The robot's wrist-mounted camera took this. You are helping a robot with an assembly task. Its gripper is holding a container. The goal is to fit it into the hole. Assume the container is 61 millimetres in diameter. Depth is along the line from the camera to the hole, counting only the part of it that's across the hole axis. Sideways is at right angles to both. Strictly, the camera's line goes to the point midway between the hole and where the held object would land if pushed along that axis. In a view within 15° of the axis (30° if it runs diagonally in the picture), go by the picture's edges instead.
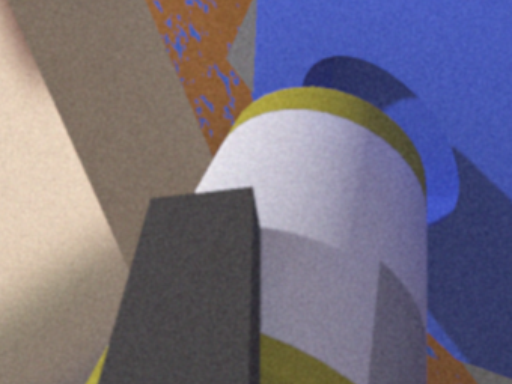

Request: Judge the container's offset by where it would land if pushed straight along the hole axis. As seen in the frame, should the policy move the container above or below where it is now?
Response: Below
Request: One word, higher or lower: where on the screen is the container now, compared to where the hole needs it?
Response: higher
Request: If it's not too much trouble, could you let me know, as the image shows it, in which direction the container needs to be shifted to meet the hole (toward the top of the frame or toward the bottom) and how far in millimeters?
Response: Toward the bottom of the frame, 3 mm
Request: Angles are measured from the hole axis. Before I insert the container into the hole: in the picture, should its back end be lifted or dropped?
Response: Lifted
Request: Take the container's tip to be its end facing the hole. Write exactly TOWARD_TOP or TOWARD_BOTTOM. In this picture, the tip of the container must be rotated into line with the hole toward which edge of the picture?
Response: TOWARD_BOTTOM
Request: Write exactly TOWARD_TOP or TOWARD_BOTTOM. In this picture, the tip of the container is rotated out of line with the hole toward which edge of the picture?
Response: TOWARD_TOP
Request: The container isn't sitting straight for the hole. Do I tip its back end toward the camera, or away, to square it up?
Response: Away
